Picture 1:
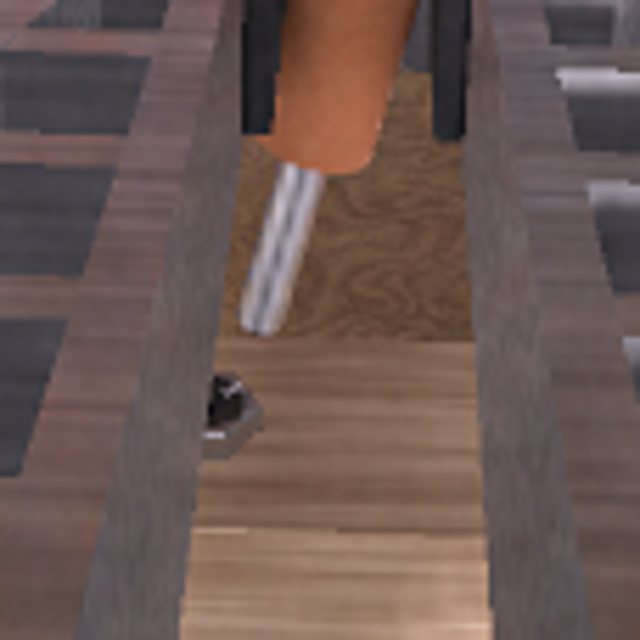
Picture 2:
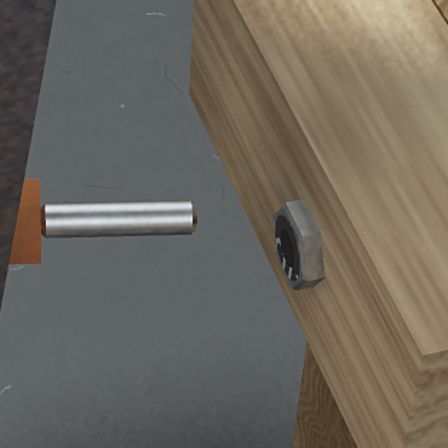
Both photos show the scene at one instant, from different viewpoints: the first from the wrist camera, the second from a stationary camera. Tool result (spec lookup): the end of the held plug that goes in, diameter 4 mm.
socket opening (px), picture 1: (199, 401)
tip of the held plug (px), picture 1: (257, 325)
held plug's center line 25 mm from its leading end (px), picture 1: (334, 64)
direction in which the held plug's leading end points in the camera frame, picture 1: [-0.27, 0.88, 0.40]
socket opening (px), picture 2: (287, 247)
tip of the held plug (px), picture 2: (195, 217)
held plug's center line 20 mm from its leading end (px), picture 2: (22, 221)
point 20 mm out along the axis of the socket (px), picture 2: (123, 284)
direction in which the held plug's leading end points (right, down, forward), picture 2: [0.99, -0.02, 0.10]
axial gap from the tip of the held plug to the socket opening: 10 mm
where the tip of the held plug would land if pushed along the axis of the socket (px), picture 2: (274, 200)
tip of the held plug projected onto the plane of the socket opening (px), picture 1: (256, 422)

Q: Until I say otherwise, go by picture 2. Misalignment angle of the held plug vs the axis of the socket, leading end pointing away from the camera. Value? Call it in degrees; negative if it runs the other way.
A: -8

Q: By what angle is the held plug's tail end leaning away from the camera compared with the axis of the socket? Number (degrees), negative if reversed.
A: 8

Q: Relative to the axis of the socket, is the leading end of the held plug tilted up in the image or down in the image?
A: down

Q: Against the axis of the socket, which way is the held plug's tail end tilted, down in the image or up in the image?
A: up

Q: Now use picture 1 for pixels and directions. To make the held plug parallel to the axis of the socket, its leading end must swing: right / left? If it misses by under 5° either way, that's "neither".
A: right
